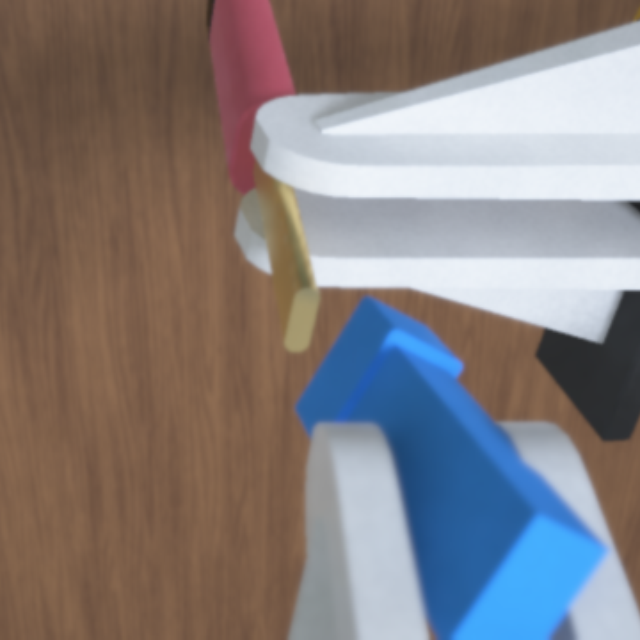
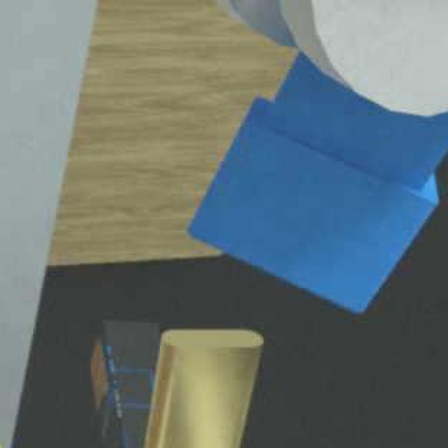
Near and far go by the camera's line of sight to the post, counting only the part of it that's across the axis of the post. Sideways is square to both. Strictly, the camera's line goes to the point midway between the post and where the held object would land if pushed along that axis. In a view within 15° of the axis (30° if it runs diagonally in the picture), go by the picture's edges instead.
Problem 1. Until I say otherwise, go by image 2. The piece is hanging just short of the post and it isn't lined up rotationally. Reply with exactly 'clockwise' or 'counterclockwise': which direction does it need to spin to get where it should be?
counterclockwise

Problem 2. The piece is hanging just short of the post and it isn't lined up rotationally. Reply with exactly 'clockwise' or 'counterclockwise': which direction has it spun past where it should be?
clockwise

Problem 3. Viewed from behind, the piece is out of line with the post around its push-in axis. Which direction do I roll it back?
Counterclockwise

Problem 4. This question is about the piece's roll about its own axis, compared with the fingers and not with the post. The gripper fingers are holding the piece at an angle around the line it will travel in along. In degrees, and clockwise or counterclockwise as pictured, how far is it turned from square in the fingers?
30 degrees, clockwise

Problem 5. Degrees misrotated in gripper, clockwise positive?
+30°

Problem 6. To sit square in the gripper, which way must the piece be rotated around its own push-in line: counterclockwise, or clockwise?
It must be rotated counterclockwise, by 30 degrees.

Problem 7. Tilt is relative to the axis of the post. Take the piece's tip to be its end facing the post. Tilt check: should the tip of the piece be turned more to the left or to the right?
right

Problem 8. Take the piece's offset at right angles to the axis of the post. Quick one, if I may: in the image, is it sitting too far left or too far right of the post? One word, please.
right

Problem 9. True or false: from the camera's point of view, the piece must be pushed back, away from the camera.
True

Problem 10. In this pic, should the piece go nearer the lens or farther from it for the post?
Farther

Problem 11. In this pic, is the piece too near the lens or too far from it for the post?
Too near
